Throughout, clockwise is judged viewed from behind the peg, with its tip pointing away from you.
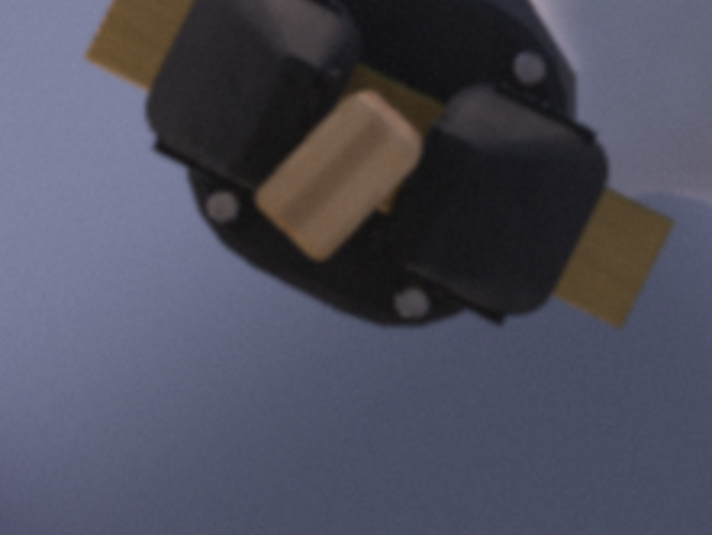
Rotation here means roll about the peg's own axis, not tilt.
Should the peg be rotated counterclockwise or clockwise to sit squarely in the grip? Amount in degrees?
clockwise, 17°
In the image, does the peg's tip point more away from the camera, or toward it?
toward
